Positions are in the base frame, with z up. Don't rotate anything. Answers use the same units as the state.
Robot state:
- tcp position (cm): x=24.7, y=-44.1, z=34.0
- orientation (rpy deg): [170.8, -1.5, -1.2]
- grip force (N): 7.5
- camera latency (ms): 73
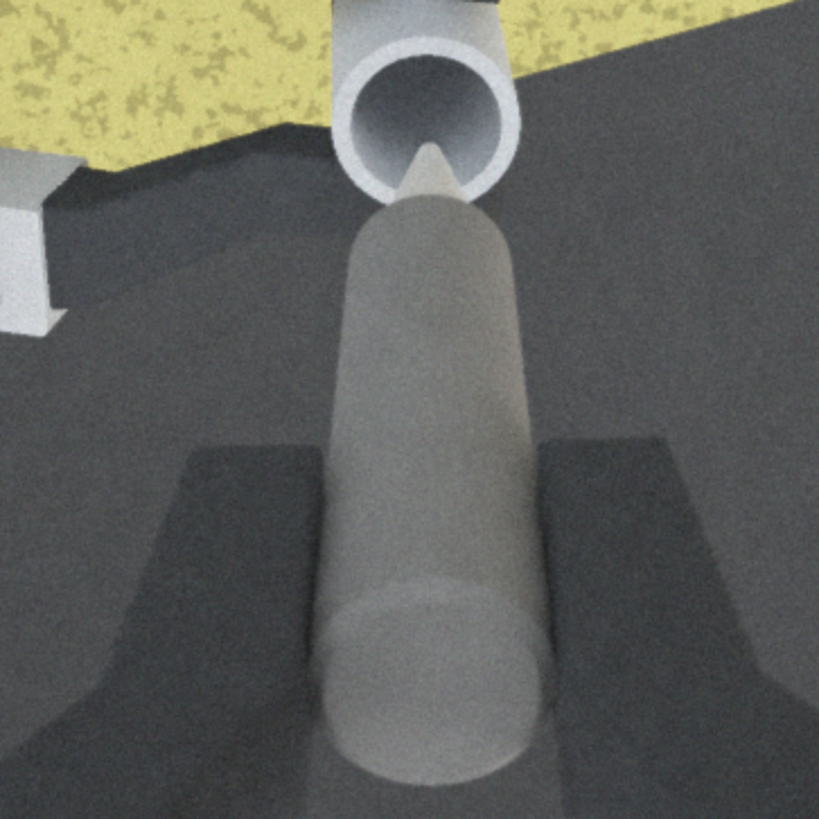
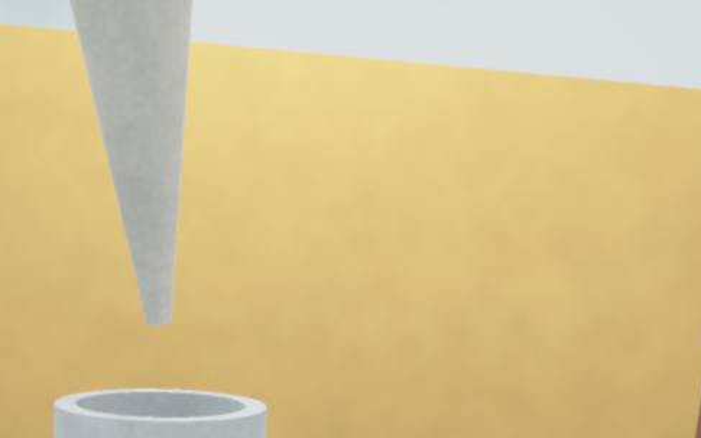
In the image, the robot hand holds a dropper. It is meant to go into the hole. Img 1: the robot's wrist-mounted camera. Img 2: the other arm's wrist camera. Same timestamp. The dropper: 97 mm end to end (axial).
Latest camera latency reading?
73 ms

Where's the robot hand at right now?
x=24.7, y=-44.1, z=34.0
